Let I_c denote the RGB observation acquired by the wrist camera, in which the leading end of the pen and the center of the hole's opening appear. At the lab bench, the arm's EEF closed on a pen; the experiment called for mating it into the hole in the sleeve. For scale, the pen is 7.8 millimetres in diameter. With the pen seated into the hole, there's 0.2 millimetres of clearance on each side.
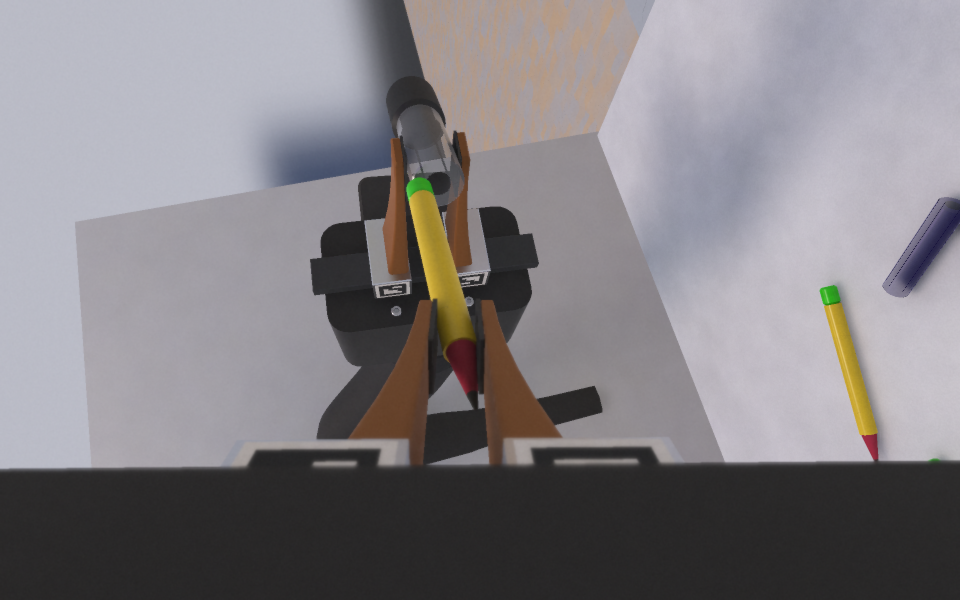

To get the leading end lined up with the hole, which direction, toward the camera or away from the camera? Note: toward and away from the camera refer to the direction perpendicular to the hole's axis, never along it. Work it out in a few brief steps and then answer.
Leading end at (418, 187), hole at (438, 183)
Gap along the axis ≈ 5.4 mm
Pushed straight in, it lands at (416, 178)
Its miss has a component of 10.8 px toward the camera
Scale that way ≈ 2.81 px/mm
Offset = 10.8 / 2.81 = 3.8 mm
Answer: Away

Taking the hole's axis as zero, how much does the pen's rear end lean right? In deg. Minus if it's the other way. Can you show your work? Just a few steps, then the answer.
Leading end at (418, 187)
50 mm back along its center line: (444, 285)
If it were straight, that would be at (447, 289)
The difference has a component of 1.4 px left
At about 4.12 px/mm, that's 1.4 / 4.12 = 0.3 mm
Its rear end leans asin(0.3 / 50) = 0° that way
Answer: 0

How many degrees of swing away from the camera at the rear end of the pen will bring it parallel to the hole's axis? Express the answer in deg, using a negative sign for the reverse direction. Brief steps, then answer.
If it were straight, the pen would be seen about 30° from end-on
It's seen about 29° from end-on
Its rear end leans 30 - 29 = 1° toward the camera, so its leading end points away from the camera
Answer: 1
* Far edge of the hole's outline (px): (441, 194)
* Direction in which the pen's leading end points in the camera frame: [-0.20, -0.62, 0.76]
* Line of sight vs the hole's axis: 31°
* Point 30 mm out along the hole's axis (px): (455, 236)
